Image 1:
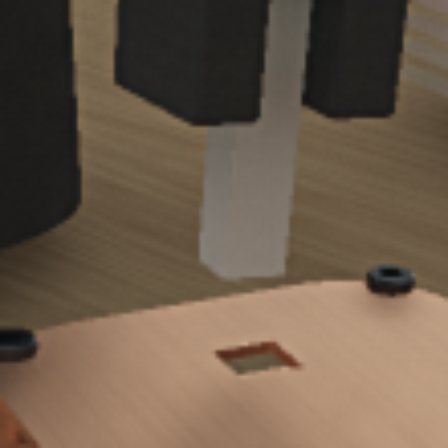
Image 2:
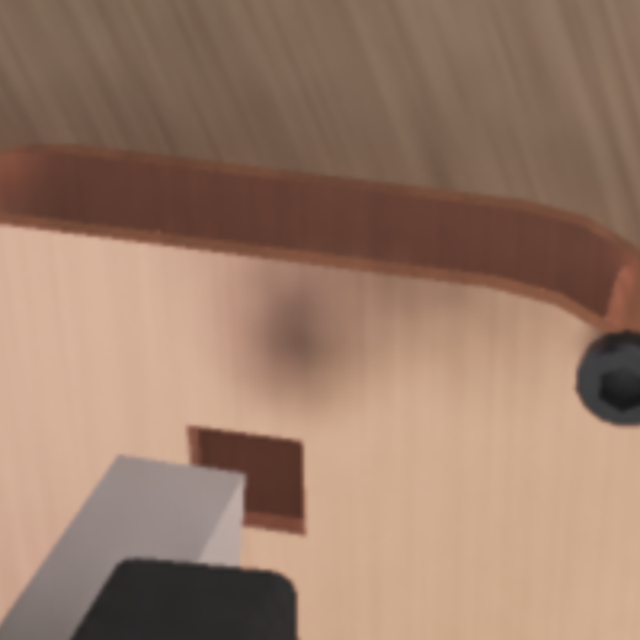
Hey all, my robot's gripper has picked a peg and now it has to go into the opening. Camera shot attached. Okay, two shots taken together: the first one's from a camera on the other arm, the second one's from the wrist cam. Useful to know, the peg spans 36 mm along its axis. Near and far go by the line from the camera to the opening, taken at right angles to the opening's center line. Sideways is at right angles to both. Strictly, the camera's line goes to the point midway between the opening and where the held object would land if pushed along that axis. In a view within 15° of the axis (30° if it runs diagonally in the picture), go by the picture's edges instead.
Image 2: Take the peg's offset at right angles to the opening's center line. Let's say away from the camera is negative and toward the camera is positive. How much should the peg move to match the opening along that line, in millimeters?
-4 mm

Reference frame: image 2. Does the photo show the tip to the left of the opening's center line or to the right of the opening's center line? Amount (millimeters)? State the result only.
3 mm left

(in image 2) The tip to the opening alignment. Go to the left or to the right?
right

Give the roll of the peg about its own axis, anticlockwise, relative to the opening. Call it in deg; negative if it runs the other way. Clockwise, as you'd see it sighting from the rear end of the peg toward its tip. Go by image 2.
-4.3

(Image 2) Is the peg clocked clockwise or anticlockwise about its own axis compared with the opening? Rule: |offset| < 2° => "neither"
clockwise

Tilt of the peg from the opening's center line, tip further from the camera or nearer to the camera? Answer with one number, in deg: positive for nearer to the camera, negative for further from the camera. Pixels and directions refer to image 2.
-4.9

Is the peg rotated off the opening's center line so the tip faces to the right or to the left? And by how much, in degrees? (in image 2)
2.1° left

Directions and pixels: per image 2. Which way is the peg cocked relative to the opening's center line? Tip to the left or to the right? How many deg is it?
2.1° left

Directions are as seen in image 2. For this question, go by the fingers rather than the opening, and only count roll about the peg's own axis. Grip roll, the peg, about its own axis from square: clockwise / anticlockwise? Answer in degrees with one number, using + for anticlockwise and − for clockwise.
-4.3

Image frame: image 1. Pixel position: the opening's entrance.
[257, 358]

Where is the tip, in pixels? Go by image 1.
[241, 266]

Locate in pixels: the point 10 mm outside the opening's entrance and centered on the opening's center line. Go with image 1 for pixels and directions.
[261, 287]

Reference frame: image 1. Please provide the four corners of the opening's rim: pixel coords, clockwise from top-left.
[212, 350], [271, 340], [303, 366], [241, 378]

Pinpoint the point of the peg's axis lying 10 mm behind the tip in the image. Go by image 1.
[247, 190]

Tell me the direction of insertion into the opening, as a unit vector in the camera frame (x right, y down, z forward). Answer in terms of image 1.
[-0.01, 0.85, 0.53]

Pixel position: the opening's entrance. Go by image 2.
[247, 481]

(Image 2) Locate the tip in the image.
[179, 516]

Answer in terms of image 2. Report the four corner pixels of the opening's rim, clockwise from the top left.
[187, 426], [301, 441], [304, 534], [195, 519]

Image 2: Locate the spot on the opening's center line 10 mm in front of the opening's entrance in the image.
[195, 566]

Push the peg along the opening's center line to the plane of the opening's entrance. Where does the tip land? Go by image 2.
[238, 426]

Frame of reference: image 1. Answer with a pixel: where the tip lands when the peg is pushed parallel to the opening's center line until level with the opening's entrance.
[237, 343]

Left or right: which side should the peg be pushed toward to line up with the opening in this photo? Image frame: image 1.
right

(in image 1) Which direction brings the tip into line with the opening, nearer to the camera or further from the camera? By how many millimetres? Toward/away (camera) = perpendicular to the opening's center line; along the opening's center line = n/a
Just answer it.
4 mm nearer

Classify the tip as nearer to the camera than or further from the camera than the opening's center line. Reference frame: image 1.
further

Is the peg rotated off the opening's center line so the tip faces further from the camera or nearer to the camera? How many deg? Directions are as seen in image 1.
4.9° nearer
